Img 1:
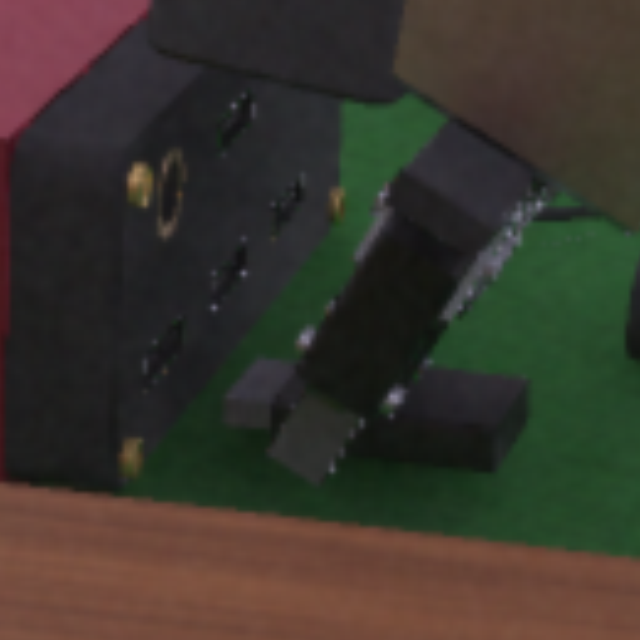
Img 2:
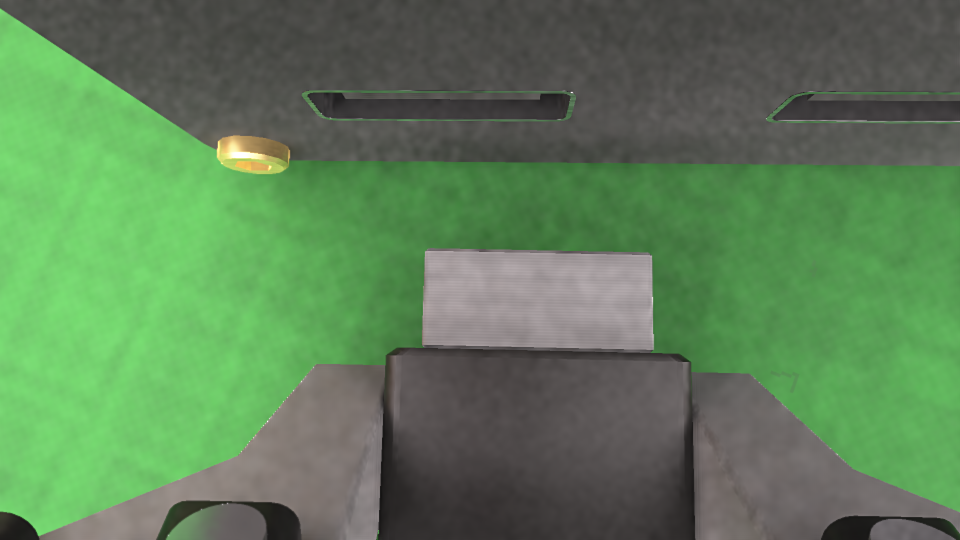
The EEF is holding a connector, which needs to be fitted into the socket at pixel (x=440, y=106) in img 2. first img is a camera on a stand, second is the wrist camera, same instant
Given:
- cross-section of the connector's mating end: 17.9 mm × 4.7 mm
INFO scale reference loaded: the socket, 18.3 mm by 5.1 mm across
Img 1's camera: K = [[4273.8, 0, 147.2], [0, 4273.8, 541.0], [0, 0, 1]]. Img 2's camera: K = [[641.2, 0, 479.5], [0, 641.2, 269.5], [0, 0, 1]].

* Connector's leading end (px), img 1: (239, 390)
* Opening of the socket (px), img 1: (164, 351)
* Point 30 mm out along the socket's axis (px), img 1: (363, 379)
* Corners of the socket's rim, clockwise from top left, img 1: (183, 313), (182, 345), (145, 389), (146, 356)
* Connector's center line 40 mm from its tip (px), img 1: (504, 424)
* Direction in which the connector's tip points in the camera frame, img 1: [-0.95, -0.13, 0.27]
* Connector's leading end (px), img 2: (536, 254)
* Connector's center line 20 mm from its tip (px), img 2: (533, 509)
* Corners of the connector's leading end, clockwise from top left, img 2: (424, 247), (653, 251), (639, 260), (429, 256)
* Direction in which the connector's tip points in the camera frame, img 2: [0.02, -0.99, 0.13]
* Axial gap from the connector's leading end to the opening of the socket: 9.6 mm
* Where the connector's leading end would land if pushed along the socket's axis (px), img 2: (537, 140)
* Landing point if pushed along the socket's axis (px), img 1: (177, 381)
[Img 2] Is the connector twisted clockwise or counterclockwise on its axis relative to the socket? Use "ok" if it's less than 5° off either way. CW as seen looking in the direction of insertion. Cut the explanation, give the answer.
ok
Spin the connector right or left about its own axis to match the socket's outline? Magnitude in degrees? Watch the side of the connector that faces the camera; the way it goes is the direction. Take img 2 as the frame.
Left, 2°
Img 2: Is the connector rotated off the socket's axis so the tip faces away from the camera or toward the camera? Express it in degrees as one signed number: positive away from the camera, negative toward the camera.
+1
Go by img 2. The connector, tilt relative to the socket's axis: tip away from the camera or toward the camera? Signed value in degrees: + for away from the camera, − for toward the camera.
+1
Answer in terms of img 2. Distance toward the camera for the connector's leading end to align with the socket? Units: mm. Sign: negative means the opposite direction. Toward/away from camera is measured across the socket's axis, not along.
+7.3
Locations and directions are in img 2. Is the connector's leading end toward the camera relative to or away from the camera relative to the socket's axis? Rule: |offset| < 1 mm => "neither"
Away
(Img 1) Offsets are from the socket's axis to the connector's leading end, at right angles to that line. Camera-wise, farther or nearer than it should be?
Farther
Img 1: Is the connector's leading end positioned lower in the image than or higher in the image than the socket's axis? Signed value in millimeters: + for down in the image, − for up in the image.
+4.2
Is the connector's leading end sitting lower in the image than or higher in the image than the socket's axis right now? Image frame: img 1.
Lower
